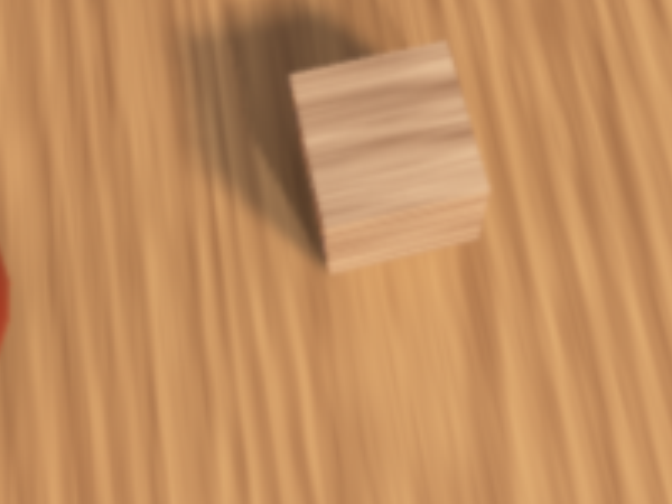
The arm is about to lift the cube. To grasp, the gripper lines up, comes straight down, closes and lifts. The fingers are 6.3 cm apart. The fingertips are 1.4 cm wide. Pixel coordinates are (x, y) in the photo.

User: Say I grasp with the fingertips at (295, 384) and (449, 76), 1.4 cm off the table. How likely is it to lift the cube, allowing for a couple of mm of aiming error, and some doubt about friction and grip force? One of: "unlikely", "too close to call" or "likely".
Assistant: too close to call
